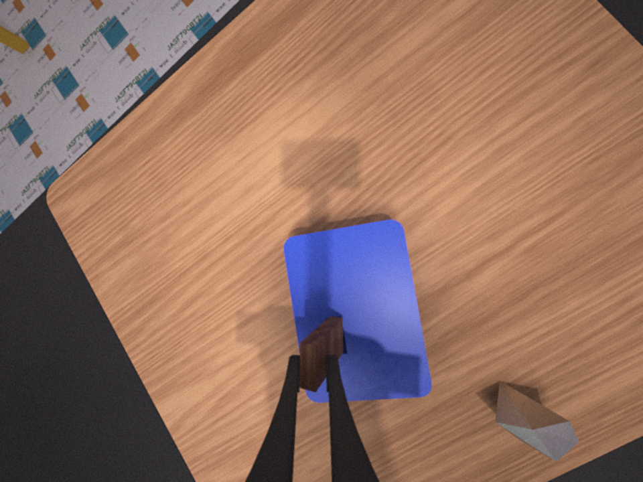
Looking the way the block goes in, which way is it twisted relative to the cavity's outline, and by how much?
Clockwise, 9.8°
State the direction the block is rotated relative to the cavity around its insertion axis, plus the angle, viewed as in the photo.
clockwise, 9.8°
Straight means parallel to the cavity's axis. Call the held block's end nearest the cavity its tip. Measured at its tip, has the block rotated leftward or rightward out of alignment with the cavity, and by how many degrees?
Rightward, 12.7°
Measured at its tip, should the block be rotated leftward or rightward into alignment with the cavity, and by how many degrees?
Leftward, 12.7°
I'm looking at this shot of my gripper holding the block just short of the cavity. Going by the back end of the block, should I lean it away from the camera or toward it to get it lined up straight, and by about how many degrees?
Toward the camera, 5.3°
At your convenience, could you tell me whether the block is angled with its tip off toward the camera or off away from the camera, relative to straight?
Toward
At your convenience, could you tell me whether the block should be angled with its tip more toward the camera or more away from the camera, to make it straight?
Away
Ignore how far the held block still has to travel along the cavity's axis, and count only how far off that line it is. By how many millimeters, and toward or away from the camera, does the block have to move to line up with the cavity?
1.6 mm away from the camera.
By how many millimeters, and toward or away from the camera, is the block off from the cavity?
1.6 mm toward the camera.
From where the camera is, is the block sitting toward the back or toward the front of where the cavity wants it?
front
